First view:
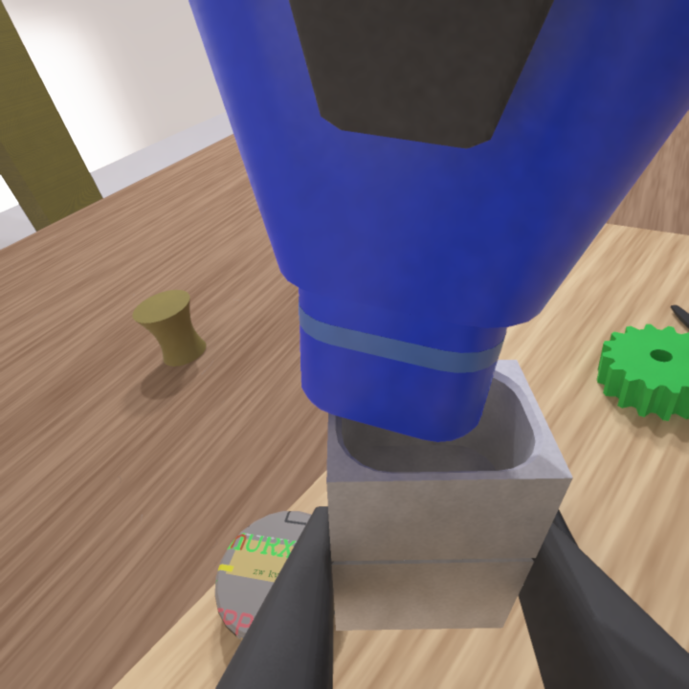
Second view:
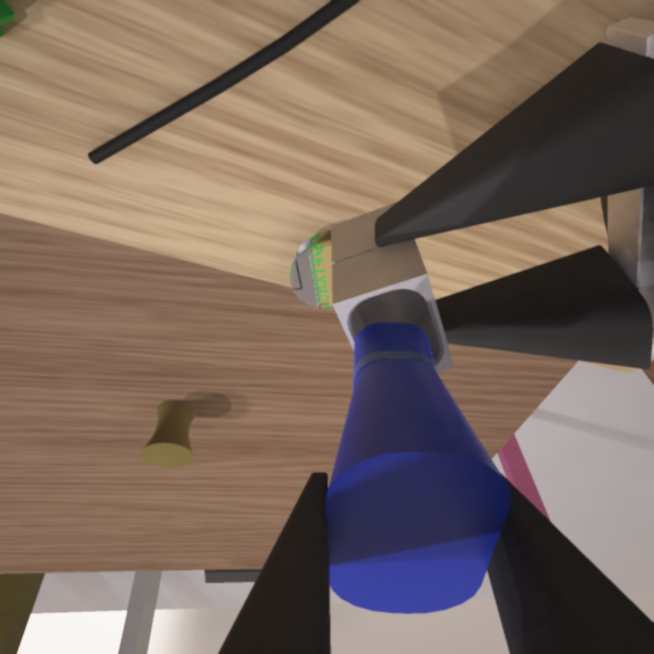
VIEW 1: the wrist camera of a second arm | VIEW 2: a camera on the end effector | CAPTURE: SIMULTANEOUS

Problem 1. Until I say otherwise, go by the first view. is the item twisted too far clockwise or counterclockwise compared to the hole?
clockwise

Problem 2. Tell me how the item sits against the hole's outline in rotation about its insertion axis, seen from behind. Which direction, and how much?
Clockwise, 20 degrees

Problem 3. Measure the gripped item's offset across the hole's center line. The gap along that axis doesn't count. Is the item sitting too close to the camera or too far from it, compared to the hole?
Too far

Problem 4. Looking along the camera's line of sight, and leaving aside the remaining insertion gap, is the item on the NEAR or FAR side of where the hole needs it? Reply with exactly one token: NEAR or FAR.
FAR

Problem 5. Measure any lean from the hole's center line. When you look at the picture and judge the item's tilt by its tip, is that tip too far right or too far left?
The tip is too far left.

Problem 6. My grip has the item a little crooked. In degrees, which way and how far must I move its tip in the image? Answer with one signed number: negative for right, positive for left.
-3°

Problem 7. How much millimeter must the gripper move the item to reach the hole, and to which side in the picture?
8 mm to the right

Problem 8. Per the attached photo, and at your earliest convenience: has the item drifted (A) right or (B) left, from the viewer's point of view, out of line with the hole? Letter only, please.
B

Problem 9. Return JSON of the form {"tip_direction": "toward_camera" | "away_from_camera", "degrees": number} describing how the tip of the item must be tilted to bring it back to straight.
{"tip_direction": "away_from_camera", "degrees": 2}

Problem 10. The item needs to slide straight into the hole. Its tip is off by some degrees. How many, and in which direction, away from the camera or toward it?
2 degrees, toward the camera.
